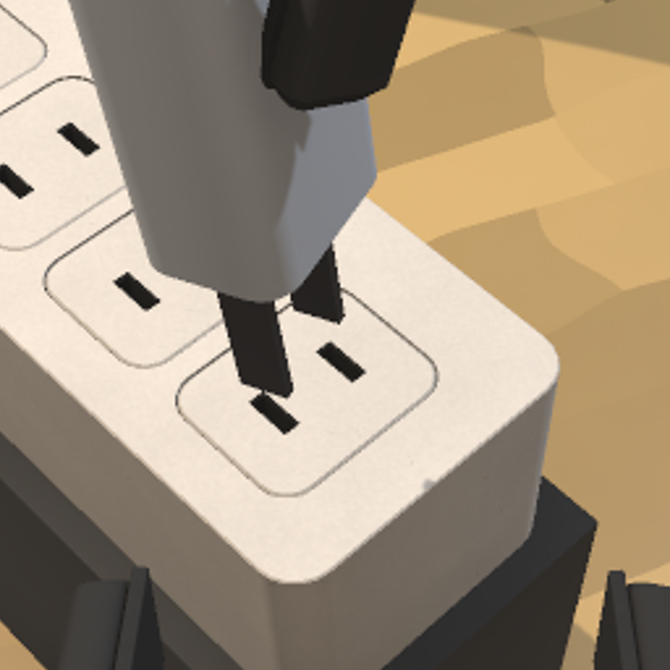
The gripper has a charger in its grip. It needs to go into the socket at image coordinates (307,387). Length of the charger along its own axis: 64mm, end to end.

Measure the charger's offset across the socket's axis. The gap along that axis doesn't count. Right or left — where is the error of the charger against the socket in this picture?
Left
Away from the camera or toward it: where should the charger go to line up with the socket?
Away from it
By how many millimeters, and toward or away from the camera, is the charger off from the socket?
15.3 mm toward the camera.
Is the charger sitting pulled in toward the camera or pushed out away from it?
Pulled in toward the camera, 15.3 mm.
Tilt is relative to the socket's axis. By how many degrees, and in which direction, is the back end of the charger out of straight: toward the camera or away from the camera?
6.7°, away from the camera
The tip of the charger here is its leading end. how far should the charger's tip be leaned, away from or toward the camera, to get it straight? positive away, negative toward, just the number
+6.7°
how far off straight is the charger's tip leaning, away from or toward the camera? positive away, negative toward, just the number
-6.7°
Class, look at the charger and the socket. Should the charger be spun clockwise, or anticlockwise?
clockwise
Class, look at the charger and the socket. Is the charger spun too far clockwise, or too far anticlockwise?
anticlockwise
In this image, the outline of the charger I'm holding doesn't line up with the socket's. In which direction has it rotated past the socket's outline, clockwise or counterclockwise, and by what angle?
Counterclockwise, 19.5°.
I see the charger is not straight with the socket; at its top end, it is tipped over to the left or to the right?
It is tipped to the left.
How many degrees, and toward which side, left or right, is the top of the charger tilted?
4.9 degrees, left
